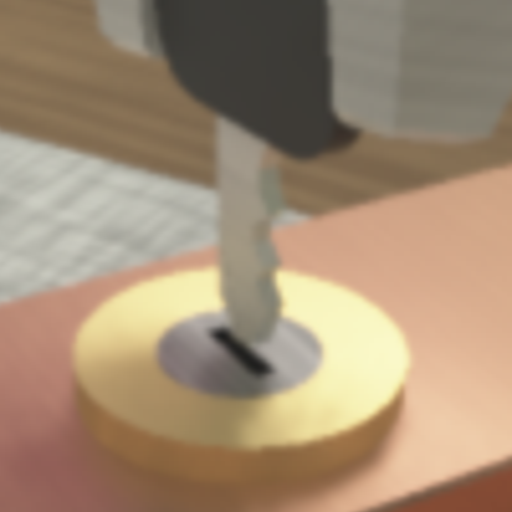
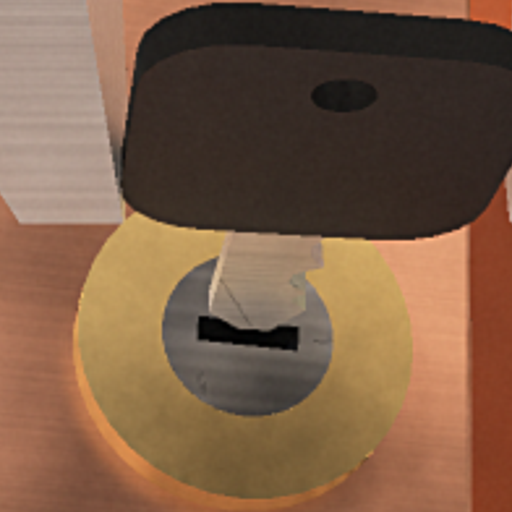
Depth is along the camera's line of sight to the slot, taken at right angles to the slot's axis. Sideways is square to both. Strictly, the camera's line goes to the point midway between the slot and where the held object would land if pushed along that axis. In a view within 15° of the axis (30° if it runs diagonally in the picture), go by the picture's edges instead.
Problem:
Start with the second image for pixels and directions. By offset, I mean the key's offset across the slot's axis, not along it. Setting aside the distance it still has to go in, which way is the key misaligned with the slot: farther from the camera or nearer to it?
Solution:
Farther
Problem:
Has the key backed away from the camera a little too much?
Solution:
Yes
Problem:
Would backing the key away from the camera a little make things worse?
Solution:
Yes
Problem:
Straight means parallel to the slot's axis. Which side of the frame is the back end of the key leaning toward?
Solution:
Left
